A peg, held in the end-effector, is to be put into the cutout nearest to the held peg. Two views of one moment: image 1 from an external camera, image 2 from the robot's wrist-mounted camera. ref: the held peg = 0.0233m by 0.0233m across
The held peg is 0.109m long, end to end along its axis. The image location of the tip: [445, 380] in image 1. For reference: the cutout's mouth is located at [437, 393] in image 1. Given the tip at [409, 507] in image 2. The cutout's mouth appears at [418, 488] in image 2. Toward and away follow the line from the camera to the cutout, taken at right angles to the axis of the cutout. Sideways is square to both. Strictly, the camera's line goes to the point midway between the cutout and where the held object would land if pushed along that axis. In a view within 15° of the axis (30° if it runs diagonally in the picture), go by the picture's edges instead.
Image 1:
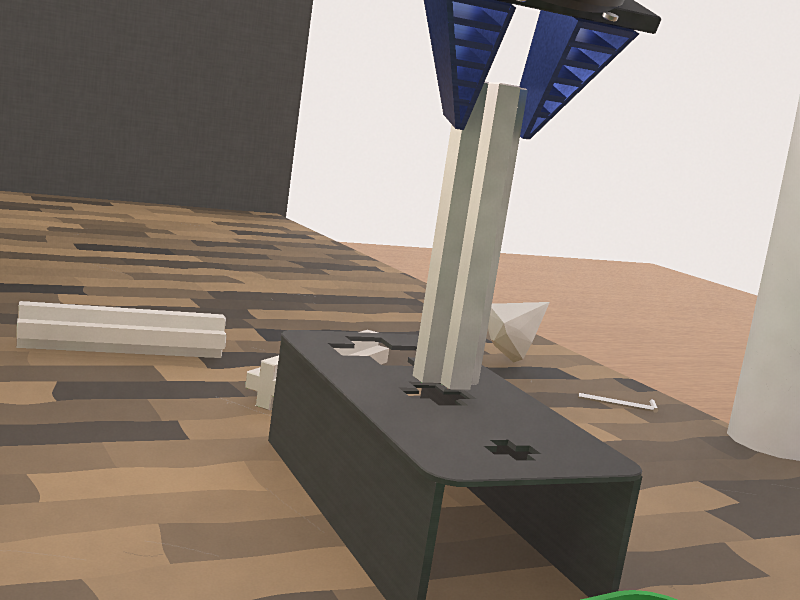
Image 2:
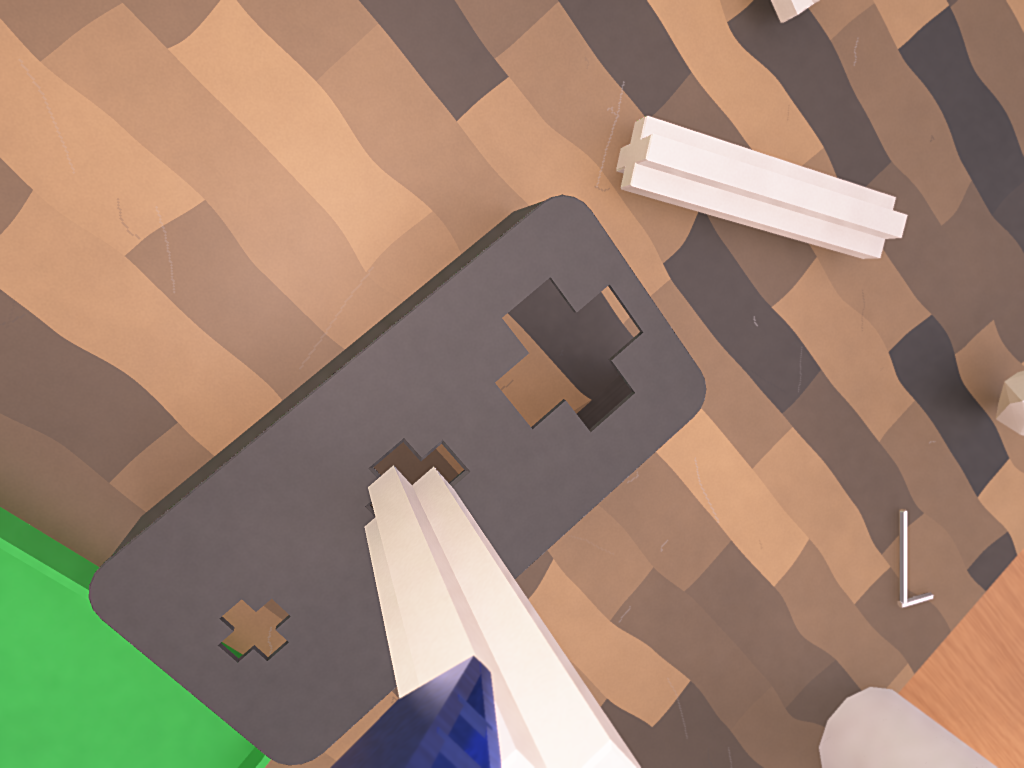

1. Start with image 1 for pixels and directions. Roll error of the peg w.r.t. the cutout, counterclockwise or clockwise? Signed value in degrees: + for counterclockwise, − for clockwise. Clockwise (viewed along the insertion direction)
0
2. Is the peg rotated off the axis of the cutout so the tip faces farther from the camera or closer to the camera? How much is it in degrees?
closer, 1 degree
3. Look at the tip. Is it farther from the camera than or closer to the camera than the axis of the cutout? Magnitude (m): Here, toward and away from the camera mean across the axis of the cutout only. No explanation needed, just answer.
closer, 0.0037 m
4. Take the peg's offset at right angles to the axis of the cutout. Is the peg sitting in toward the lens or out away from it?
in
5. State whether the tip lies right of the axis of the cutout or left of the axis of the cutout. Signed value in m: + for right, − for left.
0.0021
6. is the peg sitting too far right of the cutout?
yes
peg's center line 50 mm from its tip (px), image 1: [466, 248]
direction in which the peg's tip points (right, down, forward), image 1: [-0.15, 0.97, 0.19]
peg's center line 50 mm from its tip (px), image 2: [446, 593]
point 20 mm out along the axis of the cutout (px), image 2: [430, 514]
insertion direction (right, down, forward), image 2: [-0.27, -0.15, 0.95]
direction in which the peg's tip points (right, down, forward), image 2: [-0.28, -0.14, 0.95]
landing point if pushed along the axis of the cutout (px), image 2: [406, 499]
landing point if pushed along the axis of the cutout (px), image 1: [442, 397]
